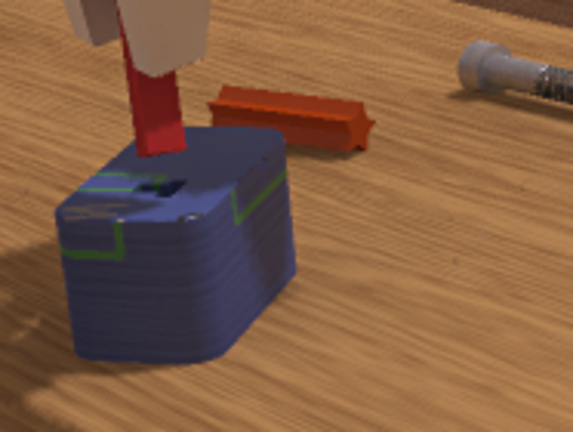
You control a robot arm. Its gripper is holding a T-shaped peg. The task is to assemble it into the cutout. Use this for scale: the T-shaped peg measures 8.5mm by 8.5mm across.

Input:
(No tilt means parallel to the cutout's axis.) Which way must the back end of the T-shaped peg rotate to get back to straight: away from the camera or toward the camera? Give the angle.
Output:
Toward the camera, 19.5°
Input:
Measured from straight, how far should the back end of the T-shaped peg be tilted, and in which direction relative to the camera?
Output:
19.5°, toward the camera
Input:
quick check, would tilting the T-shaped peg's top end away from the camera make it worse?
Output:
yes
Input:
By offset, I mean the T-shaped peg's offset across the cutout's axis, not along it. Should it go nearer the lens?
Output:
No
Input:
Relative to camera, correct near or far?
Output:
Far
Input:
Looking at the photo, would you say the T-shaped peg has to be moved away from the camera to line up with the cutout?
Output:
Yes
